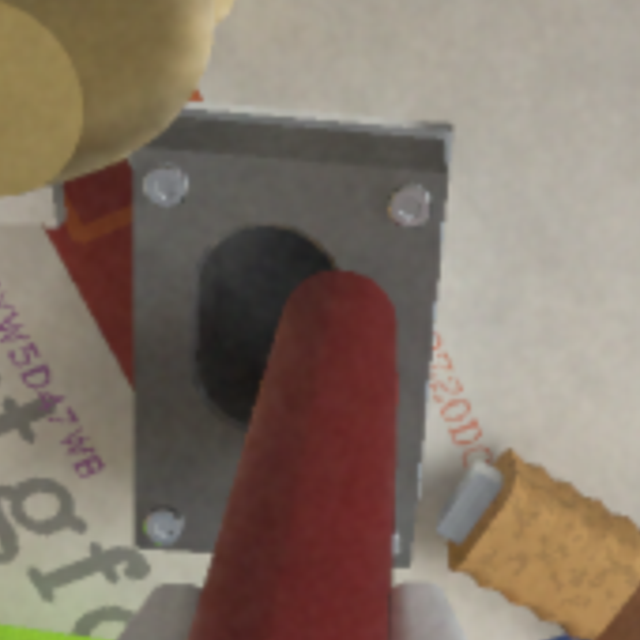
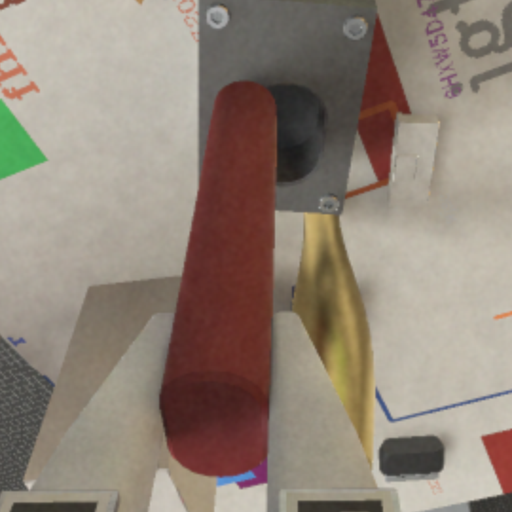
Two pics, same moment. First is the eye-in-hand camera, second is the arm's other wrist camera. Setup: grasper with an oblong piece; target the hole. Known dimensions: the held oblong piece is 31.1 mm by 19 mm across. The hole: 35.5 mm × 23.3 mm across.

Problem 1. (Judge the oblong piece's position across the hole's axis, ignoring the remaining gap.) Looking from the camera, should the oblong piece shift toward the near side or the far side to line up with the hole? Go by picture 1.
Near side
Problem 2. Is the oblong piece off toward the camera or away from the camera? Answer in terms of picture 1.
away from the camera
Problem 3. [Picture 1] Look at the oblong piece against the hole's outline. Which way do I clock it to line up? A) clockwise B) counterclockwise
A
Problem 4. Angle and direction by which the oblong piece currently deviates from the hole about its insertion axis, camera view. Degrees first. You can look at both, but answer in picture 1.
5° counterclockwise
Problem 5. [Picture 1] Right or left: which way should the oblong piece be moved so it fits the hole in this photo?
left
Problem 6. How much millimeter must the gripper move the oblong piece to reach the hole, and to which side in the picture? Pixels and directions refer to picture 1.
13.0 mm to the left
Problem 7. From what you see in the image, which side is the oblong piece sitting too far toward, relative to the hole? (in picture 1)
The right
